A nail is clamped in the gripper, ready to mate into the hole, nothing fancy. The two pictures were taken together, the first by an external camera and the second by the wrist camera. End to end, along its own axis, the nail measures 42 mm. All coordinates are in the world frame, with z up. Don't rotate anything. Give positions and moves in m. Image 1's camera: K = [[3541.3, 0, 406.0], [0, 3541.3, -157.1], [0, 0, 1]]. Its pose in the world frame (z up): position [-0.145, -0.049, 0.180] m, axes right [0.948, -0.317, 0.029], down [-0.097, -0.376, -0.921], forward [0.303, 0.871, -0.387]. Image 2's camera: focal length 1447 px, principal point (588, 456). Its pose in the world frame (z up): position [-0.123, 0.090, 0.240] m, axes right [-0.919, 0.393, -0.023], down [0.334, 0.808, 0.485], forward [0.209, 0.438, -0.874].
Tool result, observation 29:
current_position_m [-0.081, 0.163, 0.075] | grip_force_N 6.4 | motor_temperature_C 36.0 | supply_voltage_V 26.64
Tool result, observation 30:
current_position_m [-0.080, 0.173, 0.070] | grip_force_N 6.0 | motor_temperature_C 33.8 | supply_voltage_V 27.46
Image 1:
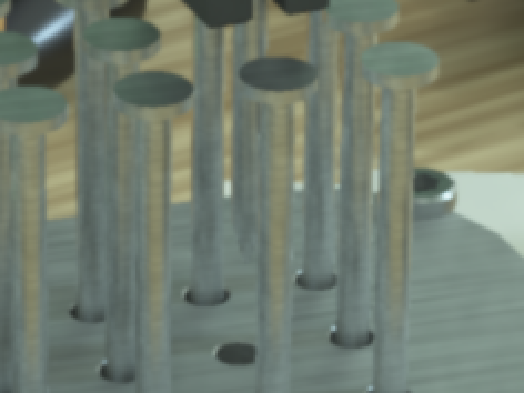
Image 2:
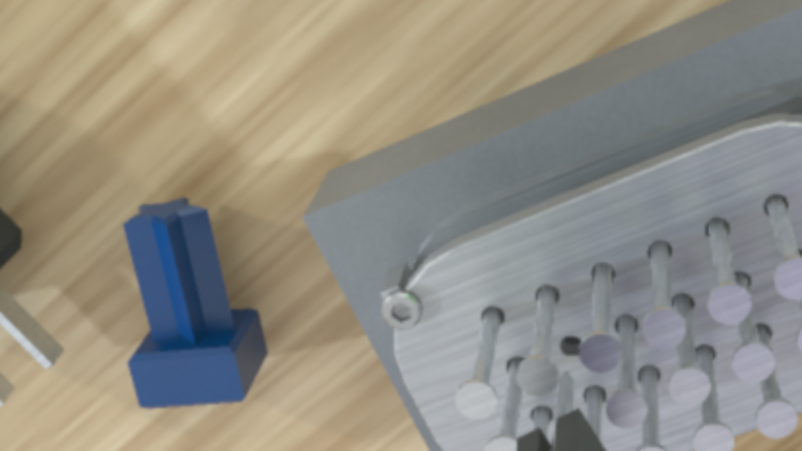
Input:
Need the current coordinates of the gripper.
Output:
[-0.080, 0.173, 0.070]

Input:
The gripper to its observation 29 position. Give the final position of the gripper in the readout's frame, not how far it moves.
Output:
[-0.081, 0.163, 0.075]

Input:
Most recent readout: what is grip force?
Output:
6.0 N
